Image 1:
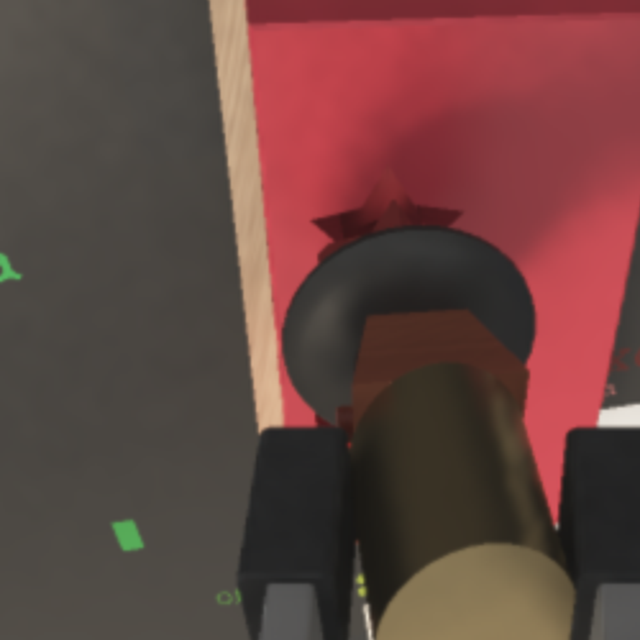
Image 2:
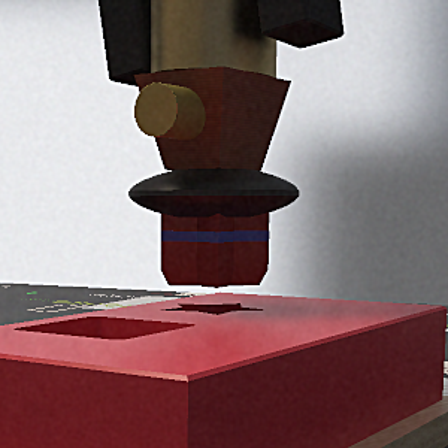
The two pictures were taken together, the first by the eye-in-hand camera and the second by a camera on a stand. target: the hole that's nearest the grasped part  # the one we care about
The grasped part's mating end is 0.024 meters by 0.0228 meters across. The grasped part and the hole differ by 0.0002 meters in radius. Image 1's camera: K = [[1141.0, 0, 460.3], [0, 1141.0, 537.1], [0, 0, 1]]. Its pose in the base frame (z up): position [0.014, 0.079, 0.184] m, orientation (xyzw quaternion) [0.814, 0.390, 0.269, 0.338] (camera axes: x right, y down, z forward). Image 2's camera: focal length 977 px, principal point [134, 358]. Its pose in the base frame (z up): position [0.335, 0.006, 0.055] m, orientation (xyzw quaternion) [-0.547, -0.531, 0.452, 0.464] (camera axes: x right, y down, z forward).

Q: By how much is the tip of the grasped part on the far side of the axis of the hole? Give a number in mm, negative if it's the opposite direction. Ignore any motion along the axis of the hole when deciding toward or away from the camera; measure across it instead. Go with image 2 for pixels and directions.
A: 0
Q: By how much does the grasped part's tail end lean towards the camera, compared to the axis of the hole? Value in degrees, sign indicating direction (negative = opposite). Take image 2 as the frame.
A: -0.3
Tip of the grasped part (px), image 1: [392, 257]
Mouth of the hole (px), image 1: [387, 237]
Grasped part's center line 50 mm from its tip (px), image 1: [443, 489]
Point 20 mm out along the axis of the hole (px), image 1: [405, 316]
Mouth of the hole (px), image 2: [212, 308]
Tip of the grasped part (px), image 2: [212, 284]
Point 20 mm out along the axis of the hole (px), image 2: [213, 219]
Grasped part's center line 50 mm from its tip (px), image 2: [214, 55]
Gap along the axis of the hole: 5 mm
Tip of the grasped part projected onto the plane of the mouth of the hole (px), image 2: [212, 308]
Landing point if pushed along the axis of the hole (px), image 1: [387, 237]
